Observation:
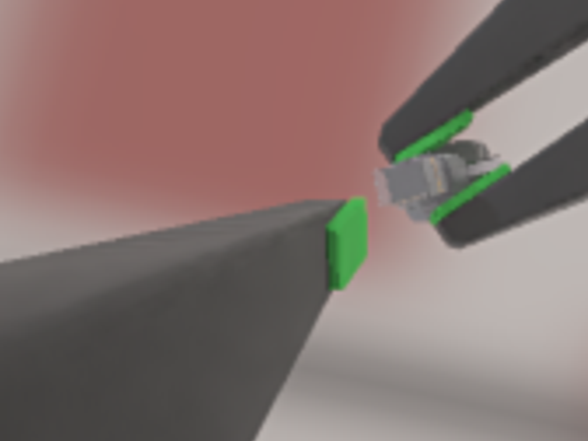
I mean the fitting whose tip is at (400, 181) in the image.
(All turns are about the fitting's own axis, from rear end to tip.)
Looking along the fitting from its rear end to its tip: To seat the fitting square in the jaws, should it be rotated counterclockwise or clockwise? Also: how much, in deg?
20.3° clockwise
